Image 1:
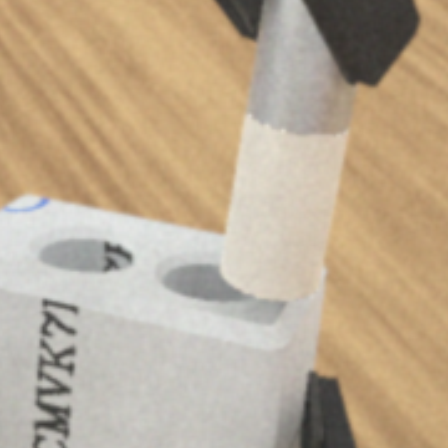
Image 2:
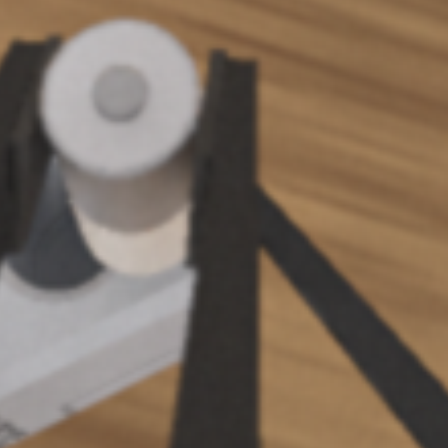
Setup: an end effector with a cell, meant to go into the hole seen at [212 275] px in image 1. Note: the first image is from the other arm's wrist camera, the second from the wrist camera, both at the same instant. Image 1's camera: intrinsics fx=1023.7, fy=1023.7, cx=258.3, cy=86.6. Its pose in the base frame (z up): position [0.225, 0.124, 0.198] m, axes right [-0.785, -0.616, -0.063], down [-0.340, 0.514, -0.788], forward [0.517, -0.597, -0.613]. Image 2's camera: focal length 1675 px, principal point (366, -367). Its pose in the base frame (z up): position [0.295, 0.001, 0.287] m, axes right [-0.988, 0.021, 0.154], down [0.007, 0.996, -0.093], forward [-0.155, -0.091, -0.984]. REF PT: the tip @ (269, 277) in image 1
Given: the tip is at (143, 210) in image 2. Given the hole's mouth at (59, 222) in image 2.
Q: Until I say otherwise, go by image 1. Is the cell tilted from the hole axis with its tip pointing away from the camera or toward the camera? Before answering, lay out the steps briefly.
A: If it were straight, the cell would be seen about 66° from end-on
It's seen about 64° from end-on
Its rear end leans 66 - 64 = 2° toward the camera, so its tip points away from the camera
Answer: Away

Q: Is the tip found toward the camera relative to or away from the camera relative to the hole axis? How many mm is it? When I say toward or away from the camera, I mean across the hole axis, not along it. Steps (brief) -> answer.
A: Image 1: tip at (269, 277), hole at (212, 275)
Image 2: tip at (143, 210), hole at (59, 222)
Let g be the gap along the axis, d the offset away from image 1's camera, and s the offset to the right in image 1
s ≈ 8.2 mm
In image 1 it looks 0.5 mm out along the axis: 0.92 g + 0.4 d - 0.01 s = 0.5
In image 2 it looks -5.0 mm out along the axis: 0.25 g + 0.97 d - 0.02 s = -5.0
Solving: g = 3.2 mm, d = -5.8 mm
Answer: Toward, 5.8 mm

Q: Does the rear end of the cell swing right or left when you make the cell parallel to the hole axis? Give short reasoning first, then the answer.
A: Tip at (269, 277)
30 mm back along its center line: (304, 78)
If it were straight, that would be at (293, 74)
The difference has a component of 11.0 px right
At about 7.36 px/mm, that's 11.0 / 7.36 = 1.5 mm
Its rear end leans asin(1.5 / 30) = 3° that way, so its tip points left
Answer: Left
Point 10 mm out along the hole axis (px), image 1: (219, 212)
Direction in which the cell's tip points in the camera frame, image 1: [-0.16, 0.95, 0.27]
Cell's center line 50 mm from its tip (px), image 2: (120, 95)
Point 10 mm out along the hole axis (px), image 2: (46, 203)
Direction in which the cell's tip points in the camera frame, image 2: [-0.07, 0.50, 0.86]
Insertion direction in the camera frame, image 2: [-0.01, 0.51, 0.86]
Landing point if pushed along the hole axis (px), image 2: (146, 216)
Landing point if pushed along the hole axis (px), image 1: (266, 298)
